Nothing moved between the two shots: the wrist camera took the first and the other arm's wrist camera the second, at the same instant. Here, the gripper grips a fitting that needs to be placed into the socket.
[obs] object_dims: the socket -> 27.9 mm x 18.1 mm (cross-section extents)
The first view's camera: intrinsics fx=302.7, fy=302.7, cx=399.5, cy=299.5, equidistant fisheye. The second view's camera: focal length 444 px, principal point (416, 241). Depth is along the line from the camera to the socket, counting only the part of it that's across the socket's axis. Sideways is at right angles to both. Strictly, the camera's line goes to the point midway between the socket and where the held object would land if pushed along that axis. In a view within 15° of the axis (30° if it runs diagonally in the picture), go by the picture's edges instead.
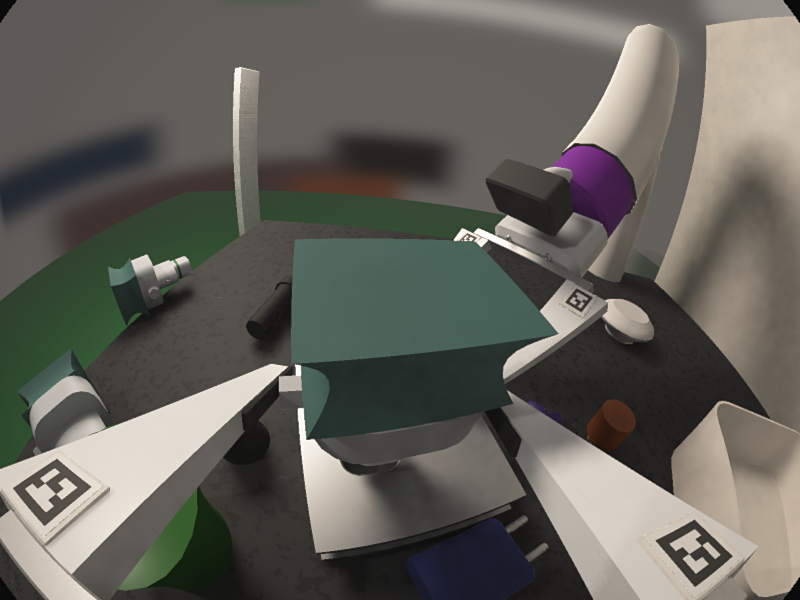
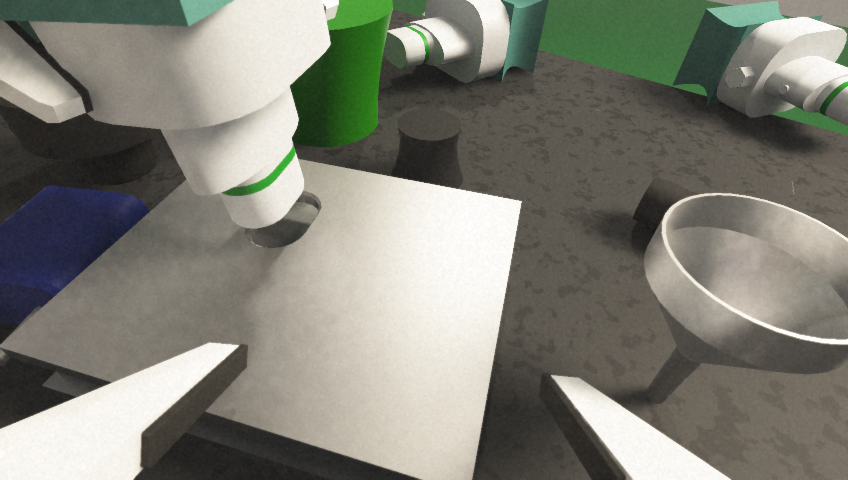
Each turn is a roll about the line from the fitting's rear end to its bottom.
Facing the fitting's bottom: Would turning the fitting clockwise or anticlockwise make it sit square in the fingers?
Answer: anticlockwise
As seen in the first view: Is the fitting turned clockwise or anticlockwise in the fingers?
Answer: anticlockwise
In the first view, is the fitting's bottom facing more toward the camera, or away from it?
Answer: away
